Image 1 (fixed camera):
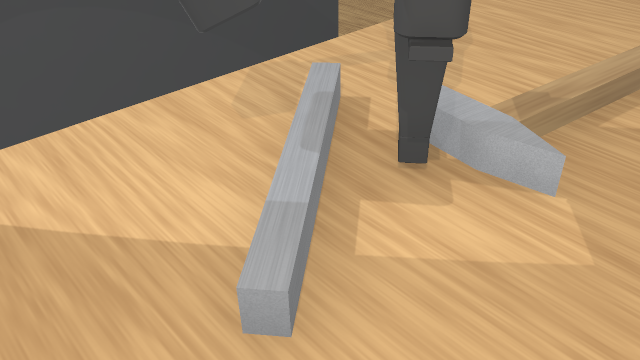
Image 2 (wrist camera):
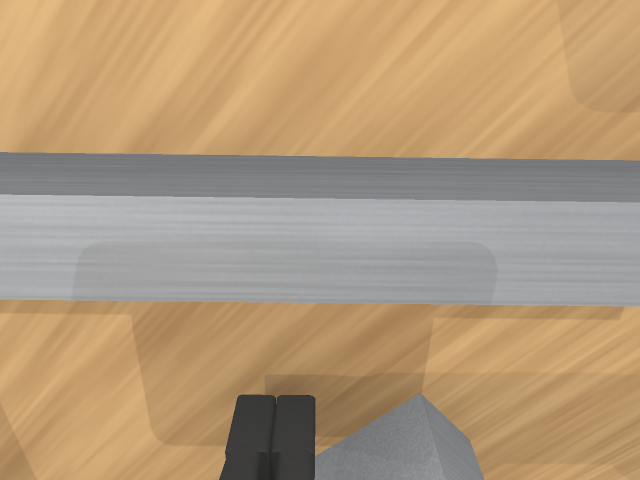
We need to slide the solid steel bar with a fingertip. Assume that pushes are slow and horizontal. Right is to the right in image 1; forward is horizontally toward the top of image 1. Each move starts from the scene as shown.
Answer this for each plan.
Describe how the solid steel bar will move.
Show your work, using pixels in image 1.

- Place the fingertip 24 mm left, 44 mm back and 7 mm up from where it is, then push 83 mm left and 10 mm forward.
Center of mass: (304, 162)
Path: (376, 188) to (211, 180)
Looking along the push, its line passes 24 mm left of the center of mass.
Pushing on the left turns it clockwise.
Answer: It slides, and turns clockwise by about 30° (seen from above).

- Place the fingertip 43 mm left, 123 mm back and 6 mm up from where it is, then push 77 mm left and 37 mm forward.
Center of mass: (304, 162)
Path: (342, 314) to (161, 251)
Looking along the push, its line passes 90 mm left of the center of mass.
Pushing on the left turns it clockwise.
Answer: It slides, and turns clockwise by about 30° (seen from above).

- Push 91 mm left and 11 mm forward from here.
Center of mass: (304, 162)
Path: (412, 154) to (252, 146)
Looking along the push, its line passes 22 mm right of the center of mass.
Pushing on the right turns it counterclockwise.
Answer: It slides, and turns counterclockwise by about 25° (seen from above).

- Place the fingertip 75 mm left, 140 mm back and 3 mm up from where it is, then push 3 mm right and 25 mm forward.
Center of mass: (304, 162)
Path: (253, 355) to (267, 303)
The line of the push goes through the center of mass.
That leaves almost no lever to turn it.
Answer: It slides along with almost no turn.

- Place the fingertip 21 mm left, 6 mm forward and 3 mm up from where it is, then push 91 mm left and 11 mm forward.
Center of mass: (304, 162)
Path: (374, 144) to (217, 137)
Looking along the push, its line passes 25 mm right of the center of mass.
Pushing on the right turns it counterclockwise.
Answer: It slides, and turns counterclockwise by about 35° (seen from above).

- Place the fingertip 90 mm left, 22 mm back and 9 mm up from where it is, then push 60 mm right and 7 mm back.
Center of mass: (304, 162)
Path: (246, 164) to (361, 170)
Looking along the push, its line passes 11 mm right of the center of mass.
Pushing on the right turns it counterclockwise.
Answer: It slides, and turns counterclockwise by about 25° (seen from above).

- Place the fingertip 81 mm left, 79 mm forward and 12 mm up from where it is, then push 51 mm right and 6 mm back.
Center of mass: (304, 162)
Path: (275, 78) to (352, 81)
Looking along the push, its line passes 90 mm left of the center of mass.
Pushing on the left turns it clockwise.
Answer: It slides, and turns clockwise by about 15° (seen from above).

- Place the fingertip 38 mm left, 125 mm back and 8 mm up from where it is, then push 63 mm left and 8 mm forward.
Center of mass: (304, 162)
Path: (356, 312) to (191, 299)
Looking along the push, its line passes 107 mm left of the center of mass.
Pushing on the left turns it clockwise.
Answer: It slides, and turns clockwise by about 20° (seen from above).
